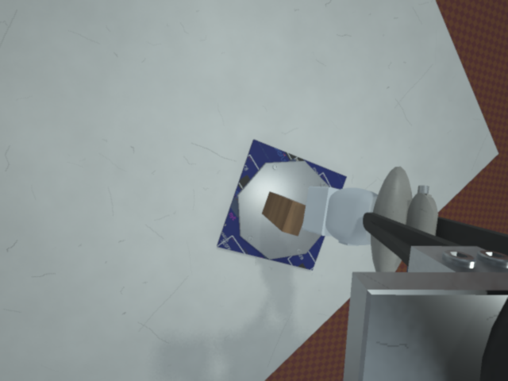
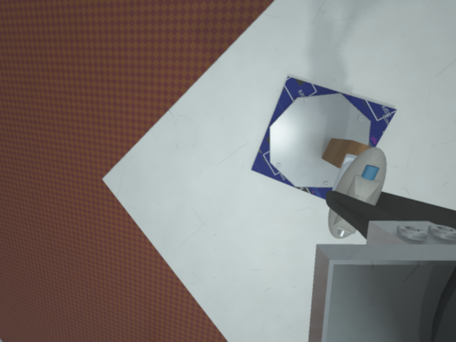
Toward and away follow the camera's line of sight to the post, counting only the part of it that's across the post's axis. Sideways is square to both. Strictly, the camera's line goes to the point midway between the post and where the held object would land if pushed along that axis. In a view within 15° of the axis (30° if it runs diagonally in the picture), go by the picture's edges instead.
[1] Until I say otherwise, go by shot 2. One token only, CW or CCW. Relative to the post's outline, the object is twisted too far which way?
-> CCW
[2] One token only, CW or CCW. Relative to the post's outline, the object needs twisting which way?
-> CW
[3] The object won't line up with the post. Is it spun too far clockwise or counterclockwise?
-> It's spun 7° too far counterclockwise.
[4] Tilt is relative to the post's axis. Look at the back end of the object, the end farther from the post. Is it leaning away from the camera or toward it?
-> Toward it
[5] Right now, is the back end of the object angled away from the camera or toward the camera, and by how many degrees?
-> Toward the camera, 16 degrees
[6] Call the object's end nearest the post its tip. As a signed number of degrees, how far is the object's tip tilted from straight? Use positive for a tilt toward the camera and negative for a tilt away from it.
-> -16°
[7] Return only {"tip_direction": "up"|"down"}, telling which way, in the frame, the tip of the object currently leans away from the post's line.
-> {"tip_direction": "up"}
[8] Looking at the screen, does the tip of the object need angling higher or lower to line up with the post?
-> Lower
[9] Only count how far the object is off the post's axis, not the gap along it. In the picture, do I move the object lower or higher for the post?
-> Move it higher in the picture.
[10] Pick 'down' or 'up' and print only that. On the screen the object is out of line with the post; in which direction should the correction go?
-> up
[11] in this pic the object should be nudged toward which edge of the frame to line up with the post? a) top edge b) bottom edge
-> a
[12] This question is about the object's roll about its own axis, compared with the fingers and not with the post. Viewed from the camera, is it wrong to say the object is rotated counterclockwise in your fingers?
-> Yes
